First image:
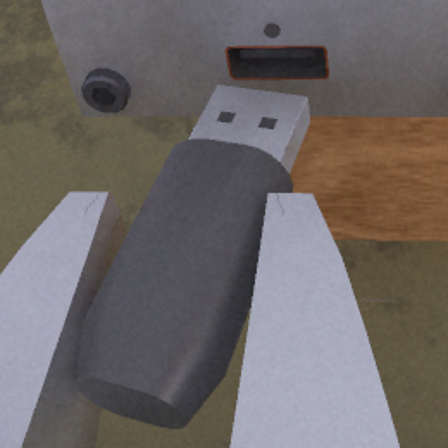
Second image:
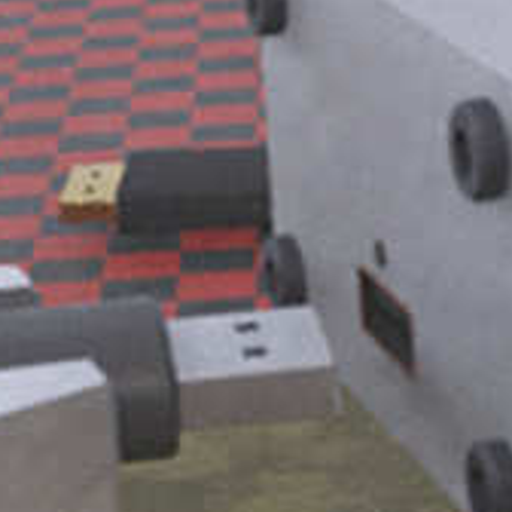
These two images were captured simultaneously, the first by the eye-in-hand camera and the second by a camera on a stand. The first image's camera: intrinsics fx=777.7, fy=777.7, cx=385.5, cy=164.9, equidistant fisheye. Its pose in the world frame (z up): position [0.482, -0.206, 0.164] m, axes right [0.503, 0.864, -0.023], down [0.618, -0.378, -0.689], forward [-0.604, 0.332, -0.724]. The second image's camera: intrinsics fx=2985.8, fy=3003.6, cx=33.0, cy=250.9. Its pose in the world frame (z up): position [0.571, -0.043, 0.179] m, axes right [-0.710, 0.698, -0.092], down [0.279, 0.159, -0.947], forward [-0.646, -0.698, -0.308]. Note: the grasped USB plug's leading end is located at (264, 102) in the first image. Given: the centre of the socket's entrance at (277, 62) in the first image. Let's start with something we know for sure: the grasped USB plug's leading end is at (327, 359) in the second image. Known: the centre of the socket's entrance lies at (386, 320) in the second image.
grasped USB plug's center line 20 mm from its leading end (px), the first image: (207, 224)
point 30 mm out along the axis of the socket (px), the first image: (237, 253)
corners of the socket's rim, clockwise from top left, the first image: (226, 48), (324, 47), (327, 77), (232, 77)
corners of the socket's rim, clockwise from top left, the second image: (358, 265), (411, 314), (414, 377), (362, 325)
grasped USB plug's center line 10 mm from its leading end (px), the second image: (196, 373)
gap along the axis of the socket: 4 mm
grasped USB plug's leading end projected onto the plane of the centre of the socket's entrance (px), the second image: (382, 350)
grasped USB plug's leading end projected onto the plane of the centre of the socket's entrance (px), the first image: (268, 80)
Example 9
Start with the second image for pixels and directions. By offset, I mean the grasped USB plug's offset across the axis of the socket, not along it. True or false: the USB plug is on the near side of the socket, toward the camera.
False
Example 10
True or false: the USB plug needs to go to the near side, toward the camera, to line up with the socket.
True
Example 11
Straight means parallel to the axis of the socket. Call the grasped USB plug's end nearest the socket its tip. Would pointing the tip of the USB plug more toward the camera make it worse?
Yes
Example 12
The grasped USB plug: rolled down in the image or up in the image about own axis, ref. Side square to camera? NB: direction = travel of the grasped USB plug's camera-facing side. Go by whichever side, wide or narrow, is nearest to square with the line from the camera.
down
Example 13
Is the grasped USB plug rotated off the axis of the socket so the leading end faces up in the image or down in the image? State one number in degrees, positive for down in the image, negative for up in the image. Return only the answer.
3.5
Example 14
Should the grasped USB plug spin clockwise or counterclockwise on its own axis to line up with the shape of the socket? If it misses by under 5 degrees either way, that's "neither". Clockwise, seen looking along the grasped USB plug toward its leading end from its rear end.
neither
